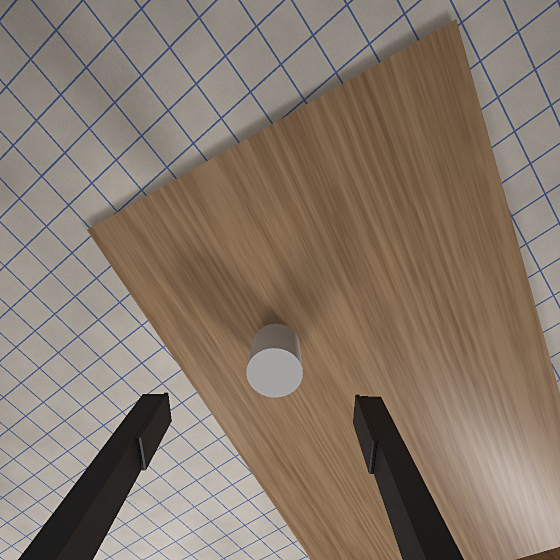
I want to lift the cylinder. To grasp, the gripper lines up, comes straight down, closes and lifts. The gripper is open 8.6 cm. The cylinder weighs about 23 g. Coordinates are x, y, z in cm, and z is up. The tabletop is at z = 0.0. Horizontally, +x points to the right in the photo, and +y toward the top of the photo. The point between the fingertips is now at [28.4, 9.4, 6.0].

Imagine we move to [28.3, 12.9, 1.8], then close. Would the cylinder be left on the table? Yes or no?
Yes

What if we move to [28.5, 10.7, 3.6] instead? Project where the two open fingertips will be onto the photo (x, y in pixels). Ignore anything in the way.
[187, 355] and [346, 356]
